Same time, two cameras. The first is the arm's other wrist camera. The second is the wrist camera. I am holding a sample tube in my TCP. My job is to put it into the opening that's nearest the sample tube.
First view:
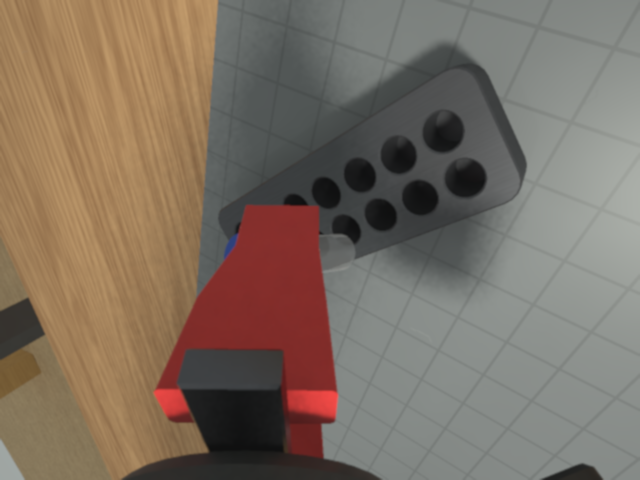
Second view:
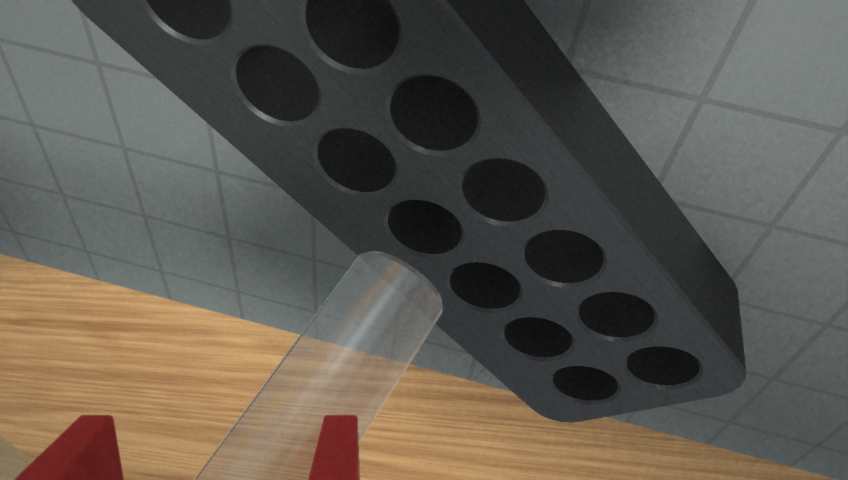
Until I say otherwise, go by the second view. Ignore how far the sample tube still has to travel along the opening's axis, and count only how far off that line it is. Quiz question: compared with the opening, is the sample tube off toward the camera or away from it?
Away from it

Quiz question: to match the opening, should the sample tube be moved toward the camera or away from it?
Toward it

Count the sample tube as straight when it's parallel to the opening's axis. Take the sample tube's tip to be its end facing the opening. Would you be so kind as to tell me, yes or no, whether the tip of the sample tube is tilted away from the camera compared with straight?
No

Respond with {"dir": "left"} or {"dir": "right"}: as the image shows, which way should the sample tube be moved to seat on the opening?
{"dir": "left"}

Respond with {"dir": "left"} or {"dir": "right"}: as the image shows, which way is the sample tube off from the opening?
{"dir": "right"}

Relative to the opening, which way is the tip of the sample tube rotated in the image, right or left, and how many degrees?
Right, 14 degrees
